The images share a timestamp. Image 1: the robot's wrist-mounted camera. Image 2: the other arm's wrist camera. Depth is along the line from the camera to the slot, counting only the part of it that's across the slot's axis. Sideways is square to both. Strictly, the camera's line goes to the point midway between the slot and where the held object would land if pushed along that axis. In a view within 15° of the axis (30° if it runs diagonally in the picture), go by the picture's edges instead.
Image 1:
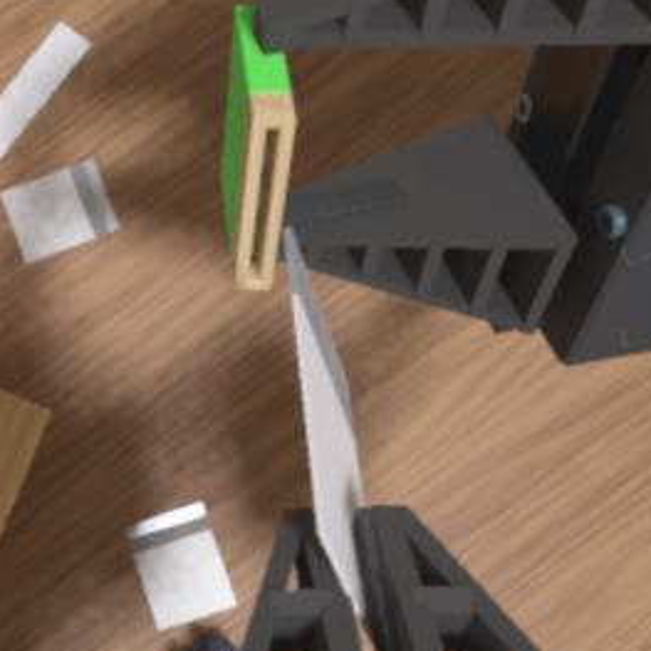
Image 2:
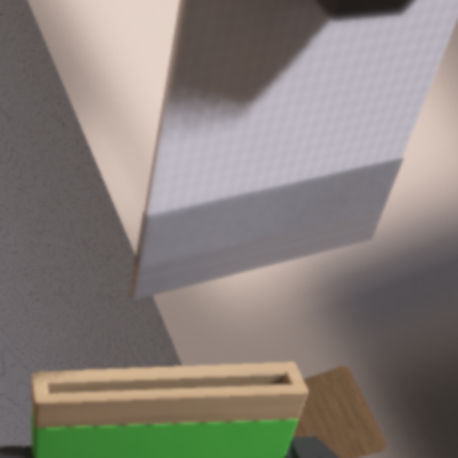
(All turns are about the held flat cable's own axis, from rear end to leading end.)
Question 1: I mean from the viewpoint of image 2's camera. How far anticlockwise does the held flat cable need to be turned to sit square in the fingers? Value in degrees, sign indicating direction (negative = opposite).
-19

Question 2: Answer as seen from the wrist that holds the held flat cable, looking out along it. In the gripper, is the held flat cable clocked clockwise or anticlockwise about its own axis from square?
Anticlockwise

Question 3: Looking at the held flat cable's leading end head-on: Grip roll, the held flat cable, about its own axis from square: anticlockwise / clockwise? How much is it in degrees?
19 degrees clockwise

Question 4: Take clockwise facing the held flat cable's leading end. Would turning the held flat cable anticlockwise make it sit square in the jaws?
Yes
